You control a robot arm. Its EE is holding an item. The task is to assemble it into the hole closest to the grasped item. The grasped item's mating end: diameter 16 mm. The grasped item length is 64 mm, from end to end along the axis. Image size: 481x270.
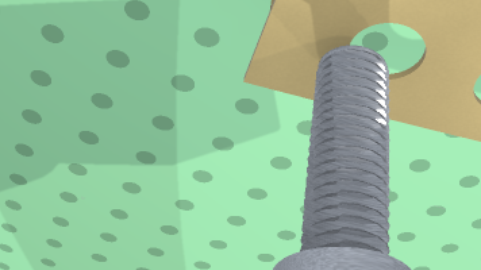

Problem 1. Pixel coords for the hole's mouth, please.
[387, 52]
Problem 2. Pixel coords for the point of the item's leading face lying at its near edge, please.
[351, 45]
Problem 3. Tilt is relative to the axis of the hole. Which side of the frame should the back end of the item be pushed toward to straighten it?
Right
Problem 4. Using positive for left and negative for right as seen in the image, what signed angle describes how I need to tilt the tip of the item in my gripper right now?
2°
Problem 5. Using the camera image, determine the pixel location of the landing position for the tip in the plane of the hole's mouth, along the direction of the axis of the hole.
[352, 58]
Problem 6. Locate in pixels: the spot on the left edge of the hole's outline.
[348, 53]
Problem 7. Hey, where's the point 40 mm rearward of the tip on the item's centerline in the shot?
[345, 226]
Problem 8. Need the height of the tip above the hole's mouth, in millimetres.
4 mm
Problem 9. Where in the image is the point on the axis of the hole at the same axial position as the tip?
[387, 63]
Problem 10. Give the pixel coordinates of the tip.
[353, 69]
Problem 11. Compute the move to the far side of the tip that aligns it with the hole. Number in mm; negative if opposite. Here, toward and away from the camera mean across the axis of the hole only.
-1
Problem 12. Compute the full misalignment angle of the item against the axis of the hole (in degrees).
2°
